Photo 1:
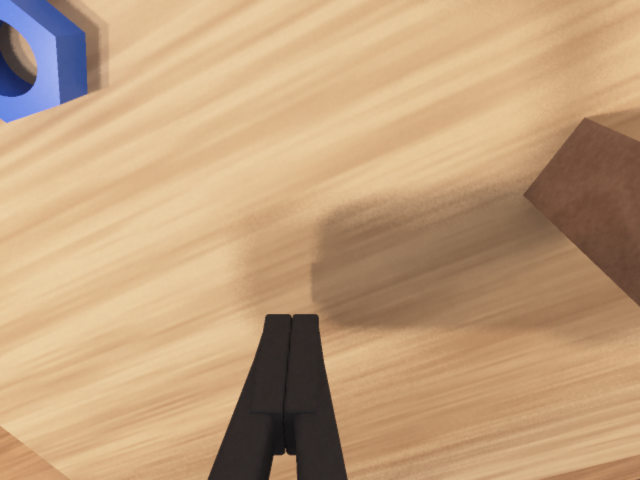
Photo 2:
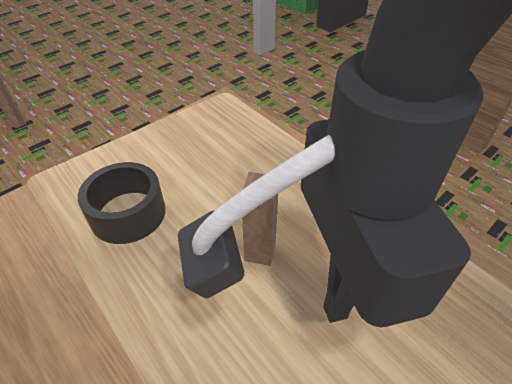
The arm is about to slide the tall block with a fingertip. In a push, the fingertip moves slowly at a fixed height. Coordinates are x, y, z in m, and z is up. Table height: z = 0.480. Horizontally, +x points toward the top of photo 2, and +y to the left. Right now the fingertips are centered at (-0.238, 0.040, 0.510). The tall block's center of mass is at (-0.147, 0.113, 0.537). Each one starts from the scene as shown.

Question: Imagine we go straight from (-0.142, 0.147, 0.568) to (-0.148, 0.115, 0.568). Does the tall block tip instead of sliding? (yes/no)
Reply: yes

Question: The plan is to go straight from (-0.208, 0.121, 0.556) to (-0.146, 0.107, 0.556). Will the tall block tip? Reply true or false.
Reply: true
